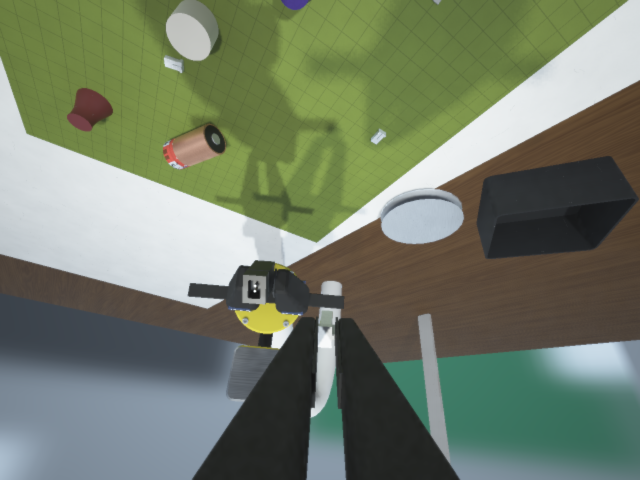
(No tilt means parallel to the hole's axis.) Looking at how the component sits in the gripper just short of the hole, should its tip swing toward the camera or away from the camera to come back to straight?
Its tip should swing 3° away from the camera.
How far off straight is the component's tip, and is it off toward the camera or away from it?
3°, toward the camera
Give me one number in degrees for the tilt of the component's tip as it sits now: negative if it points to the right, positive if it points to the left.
-3°
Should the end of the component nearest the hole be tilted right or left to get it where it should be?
left
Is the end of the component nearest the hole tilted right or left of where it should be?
right
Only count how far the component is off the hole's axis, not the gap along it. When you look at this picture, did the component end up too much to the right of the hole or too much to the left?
right
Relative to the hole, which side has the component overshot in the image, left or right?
Right
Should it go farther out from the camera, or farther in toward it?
Farther in toward the camera, 4.7 mm.
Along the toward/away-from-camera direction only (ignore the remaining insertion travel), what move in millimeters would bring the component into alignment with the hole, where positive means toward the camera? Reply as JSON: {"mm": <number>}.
{"mm": 4.7}
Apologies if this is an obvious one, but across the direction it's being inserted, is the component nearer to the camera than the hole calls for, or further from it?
further
